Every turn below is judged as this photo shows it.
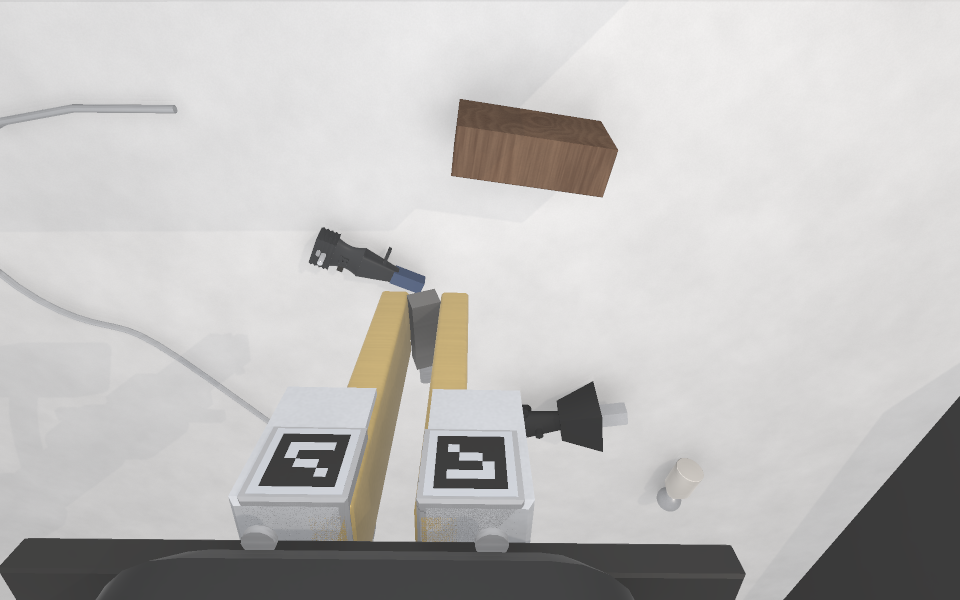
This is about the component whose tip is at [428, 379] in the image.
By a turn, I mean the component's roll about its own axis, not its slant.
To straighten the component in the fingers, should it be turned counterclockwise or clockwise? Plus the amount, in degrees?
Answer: 21 degrees clockwise
